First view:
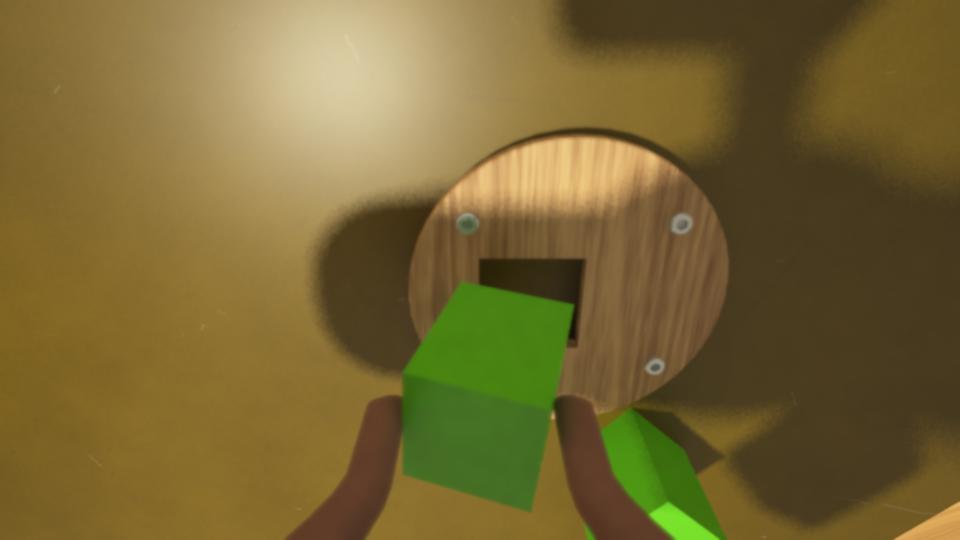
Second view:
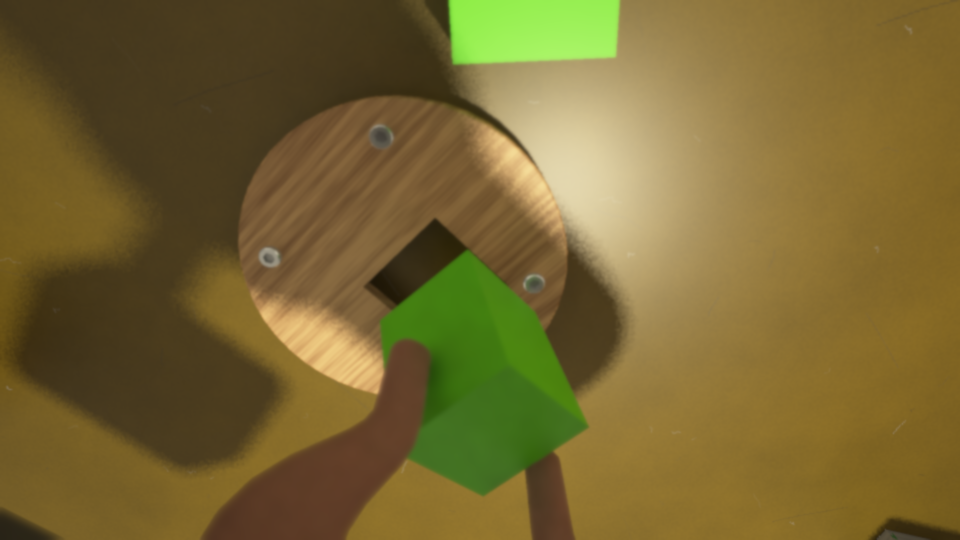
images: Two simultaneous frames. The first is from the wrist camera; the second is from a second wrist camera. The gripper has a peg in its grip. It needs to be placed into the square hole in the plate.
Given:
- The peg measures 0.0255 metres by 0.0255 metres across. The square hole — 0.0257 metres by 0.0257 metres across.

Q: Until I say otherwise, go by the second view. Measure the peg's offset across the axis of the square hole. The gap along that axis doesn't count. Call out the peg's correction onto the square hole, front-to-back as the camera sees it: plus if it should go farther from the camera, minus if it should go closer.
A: -1.1 mm

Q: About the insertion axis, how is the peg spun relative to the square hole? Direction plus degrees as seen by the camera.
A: CW 5°

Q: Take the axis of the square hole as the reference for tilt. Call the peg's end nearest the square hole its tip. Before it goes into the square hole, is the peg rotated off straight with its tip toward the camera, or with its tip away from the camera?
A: It's rotated with its tip toward the camera.

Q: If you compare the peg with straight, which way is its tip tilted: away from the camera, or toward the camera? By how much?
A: Toward the camera, 9 degrees

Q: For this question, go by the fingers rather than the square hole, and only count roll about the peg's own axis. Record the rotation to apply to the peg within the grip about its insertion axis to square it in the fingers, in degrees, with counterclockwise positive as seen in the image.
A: +4°

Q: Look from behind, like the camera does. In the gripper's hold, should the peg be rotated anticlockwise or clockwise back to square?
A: It should be rotated anticlockwise by 4 degrees.

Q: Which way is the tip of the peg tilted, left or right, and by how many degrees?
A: Left, 13 degrees

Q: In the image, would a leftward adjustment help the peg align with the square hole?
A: Yes

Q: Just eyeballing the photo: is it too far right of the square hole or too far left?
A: It's too far right.
